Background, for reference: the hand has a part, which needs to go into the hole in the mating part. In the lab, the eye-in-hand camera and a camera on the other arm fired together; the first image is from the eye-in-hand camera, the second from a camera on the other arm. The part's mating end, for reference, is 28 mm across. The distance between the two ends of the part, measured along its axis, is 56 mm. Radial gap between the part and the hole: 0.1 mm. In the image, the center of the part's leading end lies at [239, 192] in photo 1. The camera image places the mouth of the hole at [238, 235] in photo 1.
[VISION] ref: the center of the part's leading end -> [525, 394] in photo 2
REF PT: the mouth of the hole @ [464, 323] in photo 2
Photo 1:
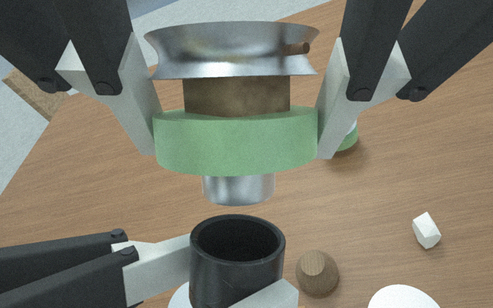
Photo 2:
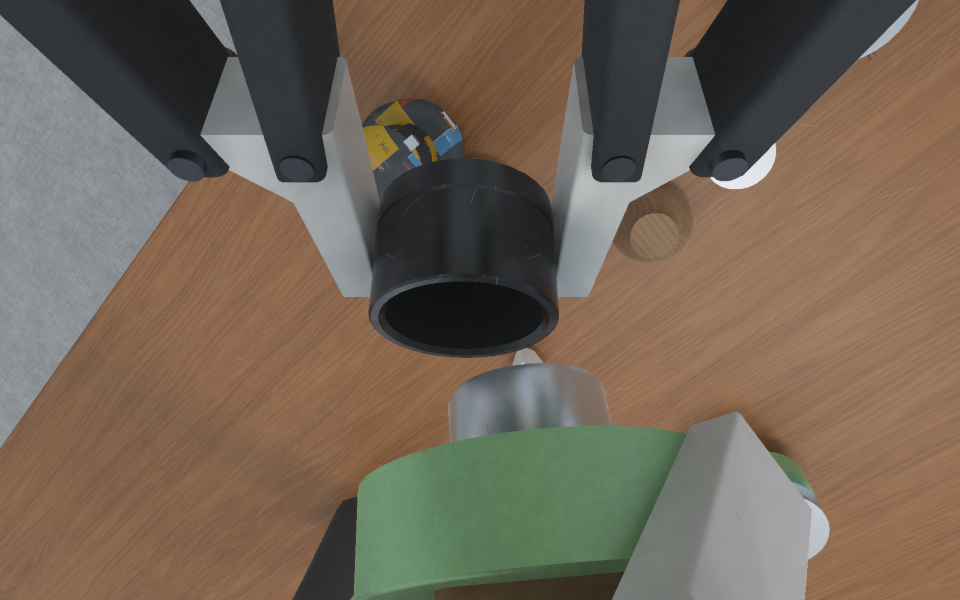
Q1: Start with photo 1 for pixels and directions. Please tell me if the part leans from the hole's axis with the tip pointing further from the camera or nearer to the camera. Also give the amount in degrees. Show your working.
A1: If it were straight, the part would be seen about 67° from end-on
It's seen about 69° from end-on
Its rear end leans 69 - 67 = 2° further from the camera, so its tip points nearer to the camera
=> nearer, 2 degrees
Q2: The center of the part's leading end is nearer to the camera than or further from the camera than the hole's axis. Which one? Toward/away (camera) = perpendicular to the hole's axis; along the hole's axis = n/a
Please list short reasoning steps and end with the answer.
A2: Photo 1: tip at [239, 192], hole at [238, 235]
Photo 2: tip at [525, 394], hole at [464, 323]
Let g be the gap along the axis, d the offset away from photo 1's camera, and s the offset to the right in photo 1
s ≈ -0.6 mm
In photo 1 it looks 16.1 mm out along the axis: 0.86 g + 0.51 d = 16.1
In photo 2 it looks 11.3 mm across the axis (right is positive): 0.83 d - 0.56 s = 11.3
Solving: g = 10.9 mm, d = 13.2 mm
=> further
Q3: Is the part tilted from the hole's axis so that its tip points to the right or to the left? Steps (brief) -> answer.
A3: Tip at [239, 192]
50 mm back along its center line: [233, 56]
If it were straight, that would be at [247, 56]
The difference has a component of 13.9 px to the left
At about 2.9 px/mm, that's 13.9 / 2.9 = 4.8 mm
Its rear end leans asin(4.8 / 50) = 6° that way, so its tip points to the right
=> right
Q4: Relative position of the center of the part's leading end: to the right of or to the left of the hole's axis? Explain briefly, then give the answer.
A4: Tip at [239, 192], hole at [238, 235]
Gap along the axis ≈ 10.9 mm
Pushed straight in, it lands at [237, 217]
Its miss has a component of 1.7 px to the left
Scale that way ≈ 2.67 px/mm
Offset = 1.7 / 2.67 = 0.6 mm
=> left
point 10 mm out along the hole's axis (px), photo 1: [239, 209]
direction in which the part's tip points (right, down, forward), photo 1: [0.03, 0.97, 0.24]
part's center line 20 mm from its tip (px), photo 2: [539, 510]
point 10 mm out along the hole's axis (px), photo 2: [463, 376]
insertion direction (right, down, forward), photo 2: [0.00, -0.88, 0.47]
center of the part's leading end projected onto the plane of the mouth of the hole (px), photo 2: [523, 339]
